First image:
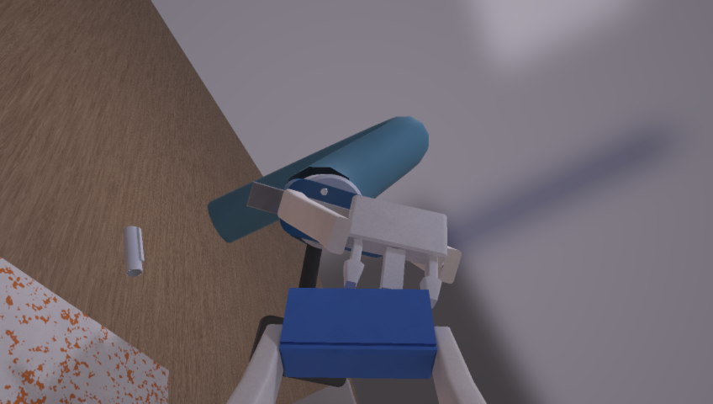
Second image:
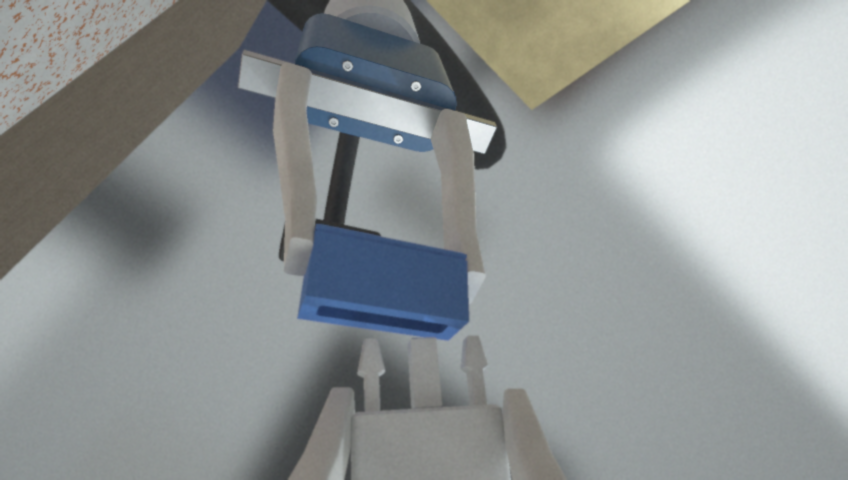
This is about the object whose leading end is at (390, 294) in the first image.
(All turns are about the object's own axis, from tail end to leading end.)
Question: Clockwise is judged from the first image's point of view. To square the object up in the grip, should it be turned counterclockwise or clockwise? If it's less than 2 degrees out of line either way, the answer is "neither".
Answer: Clockwise
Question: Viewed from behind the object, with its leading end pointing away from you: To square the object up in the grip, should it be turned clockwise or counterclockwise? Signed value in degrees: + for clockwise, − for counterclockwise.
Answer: -11
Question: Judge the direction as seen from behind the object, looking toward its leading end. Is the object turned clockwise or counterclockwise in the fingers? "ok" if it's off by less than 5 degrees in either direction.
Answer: Clockwise
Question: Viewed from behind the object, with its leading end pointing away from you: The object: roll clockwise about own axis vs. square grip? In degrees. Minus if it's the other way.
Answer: 11
